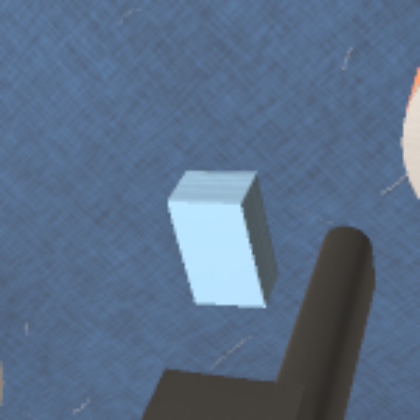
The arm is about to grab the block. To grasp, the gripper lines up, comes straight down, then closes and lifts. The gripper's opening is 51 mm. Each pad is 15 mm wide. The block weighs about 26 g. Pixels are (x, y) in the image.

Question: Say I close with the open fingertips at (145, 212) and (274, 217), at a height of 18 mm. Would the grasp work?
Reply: Yes.
